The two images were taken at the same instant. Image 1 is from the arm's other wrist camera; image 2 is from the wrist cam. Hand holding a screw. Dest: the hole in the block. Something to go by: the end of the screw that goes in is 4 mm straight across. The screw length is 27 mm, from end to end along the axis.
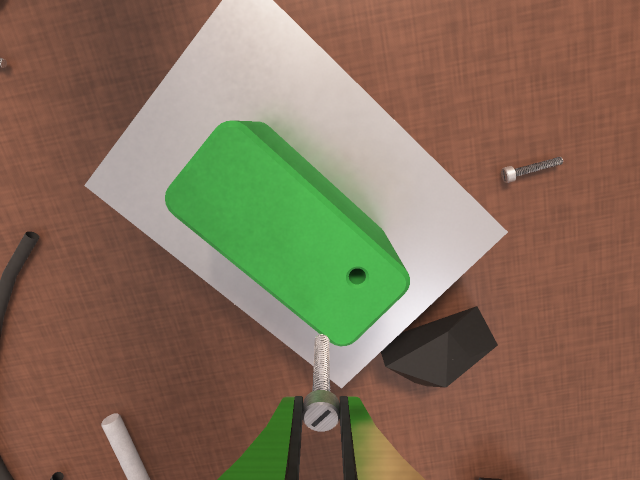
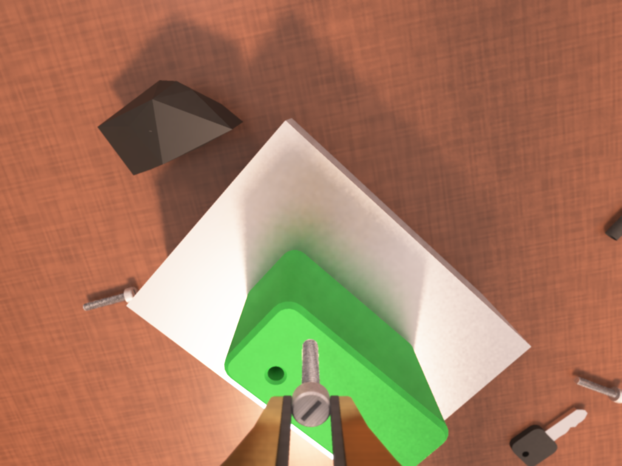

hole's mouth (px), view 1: (357, 277)
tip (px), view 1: (321, 340)
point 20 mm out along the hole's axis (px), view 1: (365, 309)
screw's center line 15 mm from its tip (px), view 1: (321, 378)
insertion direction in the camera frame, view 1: [0.00, -0.28, 0.96]
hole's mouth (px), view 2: (275, 375)
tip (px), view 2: (310, 345)
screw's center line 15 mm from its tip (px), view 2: (310, 377)
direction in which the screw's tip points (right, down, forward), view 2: [-0.01, -0.20, 0.98]
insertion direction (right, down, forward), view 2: [0.00, -0.28, 0.96]
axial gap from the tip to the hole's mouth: 8.4 mm
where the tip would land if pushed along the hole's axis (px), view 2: (310, 329)
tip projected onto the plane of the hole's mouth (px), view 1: (321, 325)

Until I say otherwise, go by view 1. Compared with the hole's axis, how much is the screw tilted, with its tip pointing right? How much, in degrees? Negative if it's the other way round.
1

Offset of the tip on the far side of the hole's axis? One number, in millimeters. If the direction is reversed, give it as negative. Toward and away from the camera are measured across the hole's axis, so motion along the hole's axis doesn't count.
13.2

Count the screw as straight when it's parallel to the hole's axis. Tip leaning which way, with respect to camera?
Toward the camera.

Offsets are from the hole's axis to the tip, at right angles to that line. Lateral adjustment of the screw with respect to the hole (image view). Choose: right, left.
Right

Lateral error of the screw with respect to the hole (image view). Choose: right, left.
Left

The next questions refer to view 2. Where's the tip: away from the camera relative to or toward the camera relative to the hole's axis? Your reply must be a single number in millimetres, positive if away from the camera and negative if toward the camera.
-15.0

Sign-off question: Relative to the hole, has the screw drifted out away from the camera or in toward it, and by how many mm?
In toward the camera, 15.0 mm

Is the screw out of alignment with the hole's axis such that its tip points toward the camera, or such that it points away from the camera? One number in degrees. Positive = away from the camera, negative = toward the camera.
5

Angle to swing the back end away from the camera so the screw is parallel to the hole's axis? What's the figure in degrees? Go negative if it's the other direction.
5
